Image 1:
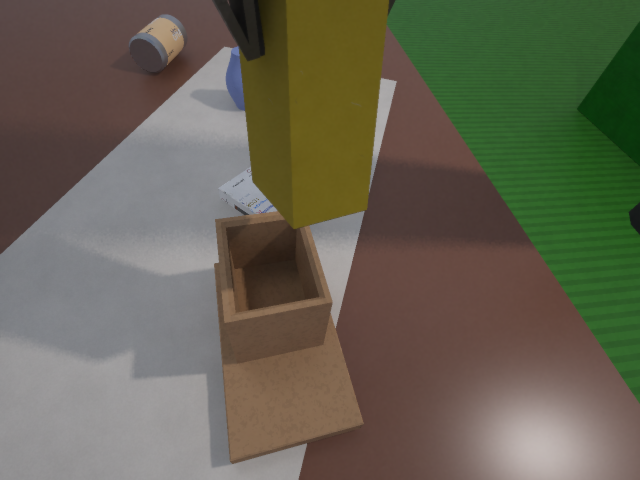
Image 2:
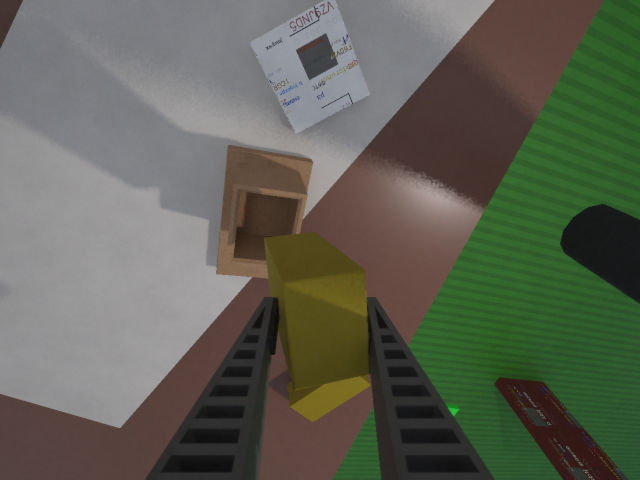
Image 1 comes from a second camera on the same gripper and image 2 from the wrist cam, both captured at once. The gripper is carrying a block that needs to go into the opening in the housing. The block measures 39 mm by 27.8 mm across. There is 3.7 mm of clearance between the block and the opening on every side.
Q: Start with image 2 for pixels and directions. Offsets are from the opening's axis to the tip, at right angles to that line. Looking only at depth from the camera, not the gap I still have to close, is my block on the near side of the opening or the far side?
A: It's on the far side.

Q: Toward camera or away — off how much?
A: 6 mm away from the camera.

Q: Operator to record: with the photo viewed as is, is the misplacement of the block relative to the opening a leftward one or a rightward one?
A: Rightward

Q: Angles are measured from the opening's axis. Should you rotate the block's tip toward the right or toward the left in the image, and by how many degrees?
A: Toward the right, 5°

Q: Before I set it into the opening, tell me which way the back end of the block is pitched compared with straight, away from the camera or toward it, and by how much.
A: Toward the camera by 17°

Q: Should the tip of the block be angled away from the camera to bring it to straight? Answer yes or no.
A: no

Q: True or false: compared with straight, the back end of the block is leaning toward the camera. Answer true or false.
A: true

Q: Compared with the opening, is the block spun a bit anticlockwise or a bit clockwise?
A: anticlockwise

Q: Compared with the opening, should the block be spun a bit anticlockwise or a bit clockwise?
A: clockwise

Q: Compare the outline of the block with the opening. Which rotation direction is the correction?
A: Clockwise
